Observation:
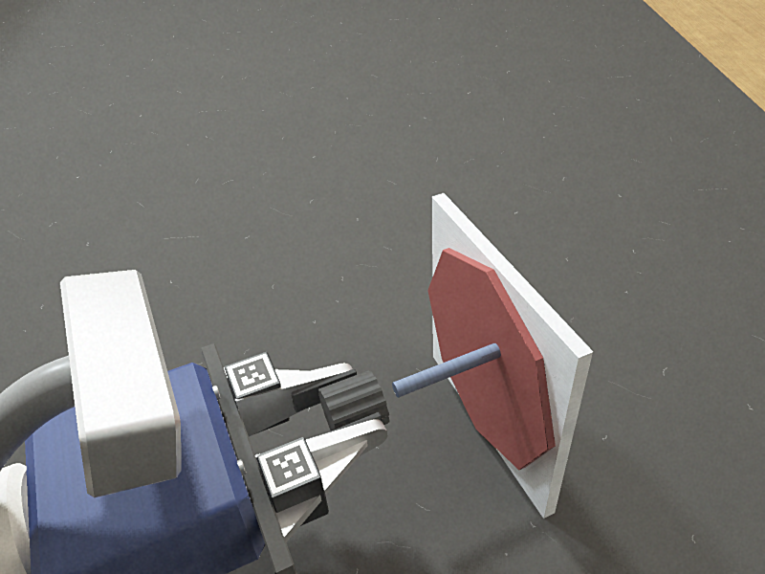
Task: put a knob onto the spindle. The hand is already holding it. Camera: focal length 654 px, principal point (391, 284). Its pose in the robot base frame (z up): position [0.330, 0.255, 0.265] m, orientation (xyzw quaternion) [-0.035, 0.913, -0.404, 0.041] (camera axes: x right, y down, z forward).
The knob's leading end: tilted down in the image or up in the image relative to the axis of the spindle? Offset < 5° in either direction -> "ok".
ok
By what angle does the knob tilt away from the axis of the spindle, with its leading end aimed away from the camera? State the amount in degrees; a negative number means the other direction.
-1.0
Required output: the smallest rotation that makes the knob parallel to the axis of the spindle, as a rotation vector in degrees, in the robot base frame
[0, 0, 1]
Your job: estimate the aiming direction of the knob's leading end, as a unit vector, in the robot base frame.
[-0.87, -0.49, 0.01]
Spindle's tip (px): (395, 390)
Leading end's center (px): (378, 396)
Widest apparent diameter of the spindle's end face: 16 px
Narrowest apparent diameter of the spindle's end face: 4 px
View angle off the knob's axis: 79.1°
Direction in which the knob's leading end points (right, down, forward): [0.91, -0.31, 0.26]
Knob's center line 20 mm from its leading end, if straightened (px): (328, 416)
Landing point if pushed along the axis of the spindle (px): (395, 390)
